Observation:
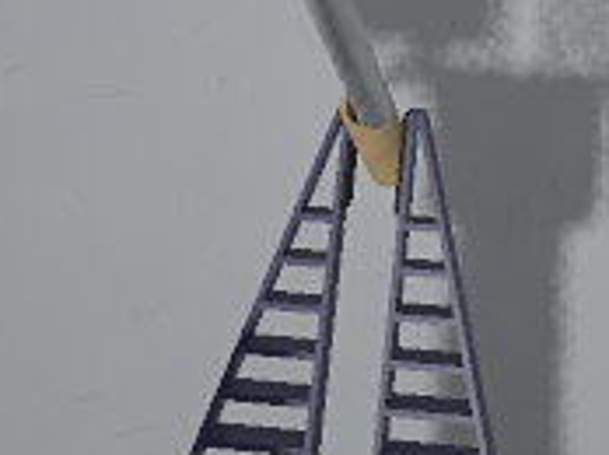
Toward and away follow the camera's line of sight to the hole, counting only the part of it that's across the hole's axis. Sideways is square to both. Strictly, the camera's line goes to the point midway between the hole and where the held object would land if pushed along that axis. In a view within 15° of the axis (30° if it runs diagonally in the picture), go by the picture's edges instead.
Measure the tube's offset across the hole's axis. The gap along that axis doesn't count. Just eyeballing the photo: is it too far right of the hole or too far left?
It's too far right.
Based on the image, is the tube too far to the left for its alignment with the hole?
No
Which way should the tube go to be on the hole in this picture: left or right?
left
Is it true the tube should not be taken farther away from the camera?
No
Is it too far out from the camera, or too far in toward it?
Too far in toward the camera, 6.3 mm.
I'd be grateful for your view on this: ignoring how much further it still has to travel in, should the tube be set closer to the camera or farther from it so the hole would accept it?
farther
